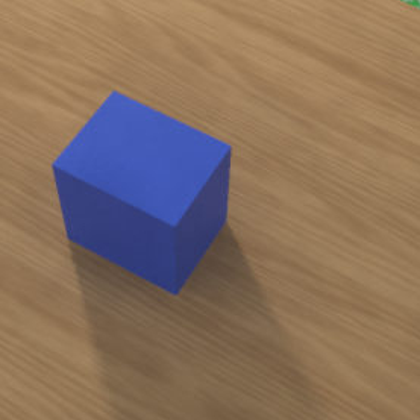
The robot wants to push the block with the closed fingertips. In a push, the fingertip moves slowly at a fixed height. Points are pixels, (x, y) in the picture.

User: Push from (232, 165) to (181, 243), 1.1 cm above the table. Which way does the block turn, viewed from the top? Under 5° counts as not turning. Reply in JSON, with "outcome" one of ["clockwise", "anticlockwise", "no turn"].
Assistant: {"outcome": "clockwise"}
